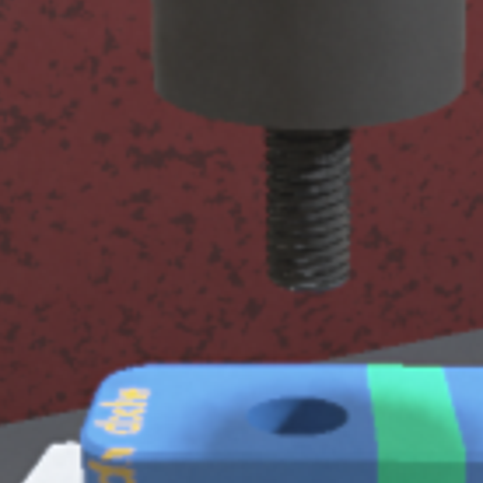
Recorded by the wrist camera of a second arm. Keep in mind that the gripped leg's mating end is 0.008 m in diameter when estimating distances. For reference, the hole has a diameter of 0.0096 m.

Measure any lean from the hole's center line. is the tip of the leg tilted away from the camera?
yes

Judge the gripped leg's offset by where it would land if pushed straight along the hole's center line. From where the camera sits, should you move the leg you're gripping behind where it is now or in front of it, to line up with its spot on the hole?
In front

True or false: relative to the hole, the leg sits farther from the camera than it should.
True

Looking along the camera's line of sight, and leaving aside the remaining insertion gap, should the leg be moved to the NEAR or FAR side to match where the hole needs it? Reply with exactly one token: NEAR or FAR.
NEAR

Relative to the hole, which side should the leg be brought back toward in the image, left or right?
Left
